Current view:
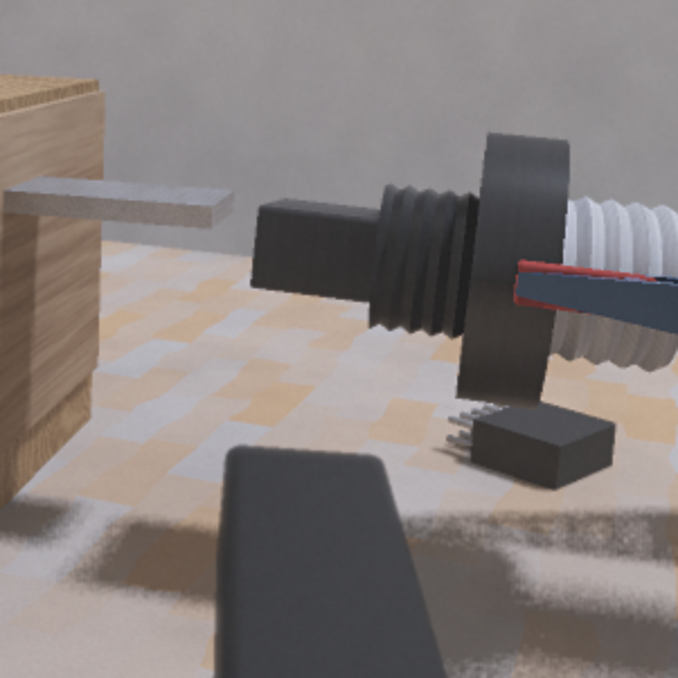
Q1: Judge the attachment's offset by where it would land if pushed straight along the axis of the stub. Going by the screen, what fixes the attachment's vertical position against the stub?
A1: Bring it higher
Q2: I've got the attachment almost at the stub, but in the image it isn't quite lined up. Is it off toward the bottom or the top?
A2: bottom
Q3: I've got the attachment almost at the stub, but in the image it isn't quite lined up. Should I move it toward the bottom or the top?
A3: top
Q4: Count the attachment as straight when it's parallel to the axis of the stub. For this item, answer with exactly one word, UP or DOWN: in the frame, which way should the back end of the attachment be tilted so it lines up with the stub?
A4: UP
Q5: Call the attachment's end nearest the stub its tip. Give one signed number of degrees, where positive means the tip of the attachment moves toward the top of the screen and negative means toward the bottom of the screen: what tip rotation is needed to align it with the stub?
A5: -2
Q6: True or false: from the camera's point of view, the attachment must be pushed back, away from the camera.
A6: True
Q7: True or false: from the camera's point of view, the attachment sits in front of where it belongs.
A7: True
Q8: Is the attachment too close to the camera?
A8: Yes.
